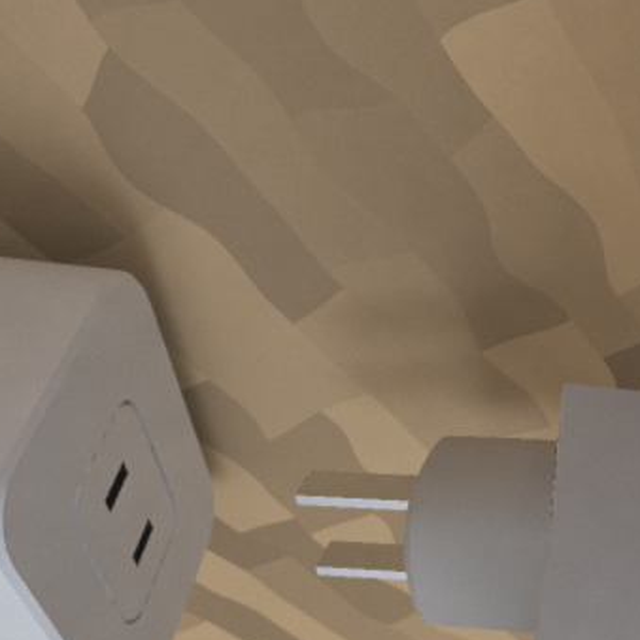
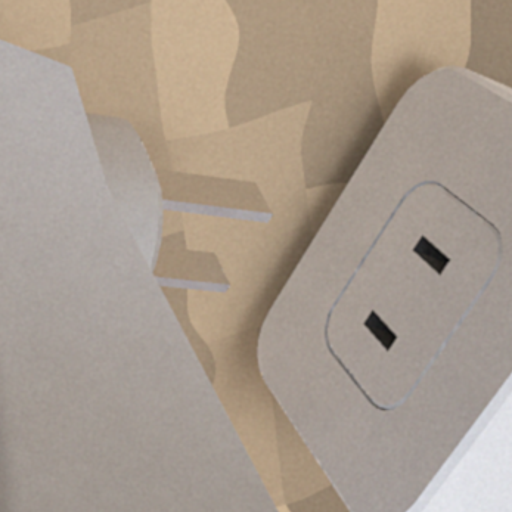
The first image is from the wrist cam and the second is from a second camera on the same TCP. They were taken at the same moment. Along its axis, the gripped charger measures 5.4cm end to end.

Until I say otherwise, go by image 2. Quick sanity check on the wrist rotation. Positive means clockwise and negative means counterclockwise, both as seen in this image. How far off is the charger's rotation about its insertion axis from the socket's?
14°
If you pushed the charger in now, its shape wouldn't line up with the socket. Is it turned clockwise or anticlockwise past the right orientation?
It's turned clockwise past it.
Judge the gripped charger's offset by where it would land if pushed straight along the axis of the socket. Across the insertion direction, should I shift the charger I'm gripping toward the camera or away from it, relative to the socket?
I should shift it toward the camera.
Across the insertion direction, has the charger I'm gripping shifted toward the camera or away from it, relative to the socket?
It has shifted away from the camera.
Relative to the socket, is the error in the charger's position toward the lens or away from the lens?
Away from the lens
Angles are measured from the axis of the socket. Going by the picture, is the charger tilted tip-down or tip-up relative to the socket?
tip-up
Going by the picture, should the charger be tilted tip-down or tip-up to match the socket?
tip-down
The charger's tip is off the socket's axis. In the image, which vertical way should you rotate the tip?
Down
